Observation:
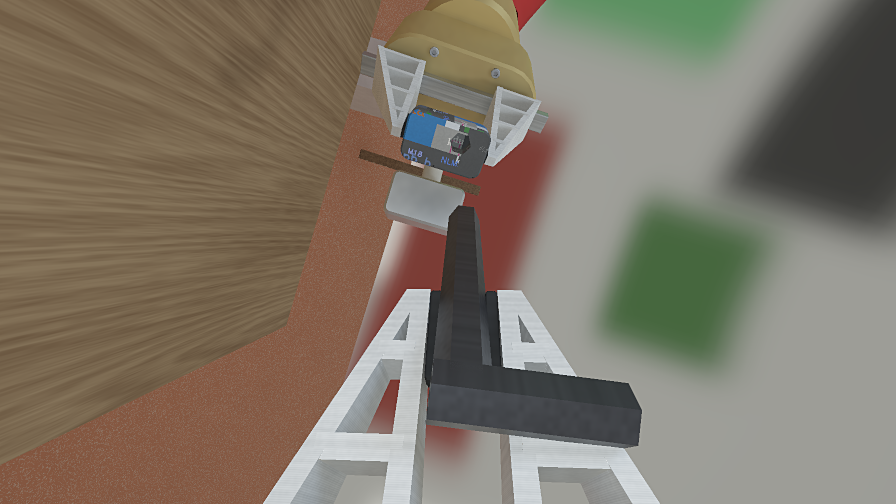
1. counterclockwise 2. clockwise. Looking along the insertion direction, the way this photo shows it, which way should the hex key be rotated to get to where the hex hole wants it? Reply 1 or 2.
2
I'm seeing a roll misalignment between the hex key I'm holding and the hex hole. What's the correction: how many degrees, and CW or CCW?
9.8° CW
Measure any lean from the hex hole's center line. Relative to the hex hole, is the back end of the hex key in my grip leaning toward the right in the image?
No
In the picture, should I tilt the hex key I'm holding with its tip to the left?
Yes
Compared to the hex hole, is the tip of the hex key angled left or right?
Right.
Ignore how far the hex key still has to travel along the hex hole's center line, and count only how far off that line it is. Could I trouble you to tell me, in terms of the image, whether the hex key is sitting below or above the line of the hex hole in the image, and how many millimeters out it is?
Below, 6 mm
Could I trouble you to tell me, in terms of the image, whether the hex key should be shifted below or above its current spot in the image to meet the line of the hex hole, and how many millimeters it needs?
Above, 6 mm
